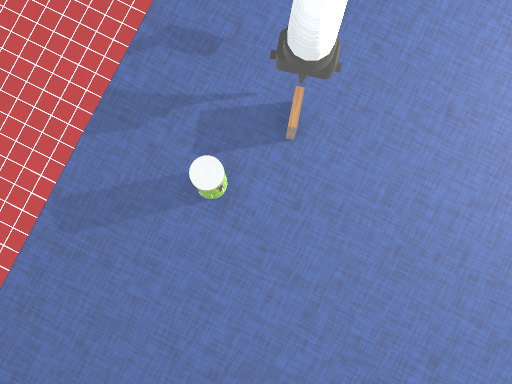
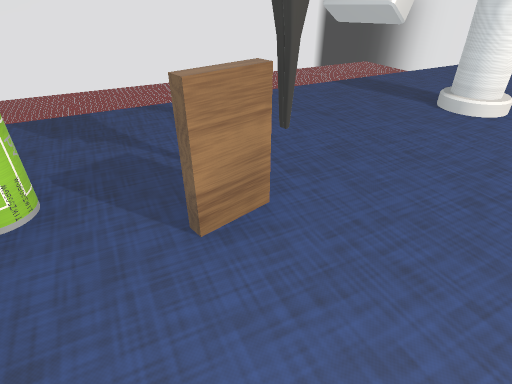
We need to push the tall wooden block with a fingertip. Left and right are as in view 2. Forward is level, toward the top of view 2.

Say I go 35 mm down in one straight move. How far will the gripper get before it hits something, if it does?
All the way
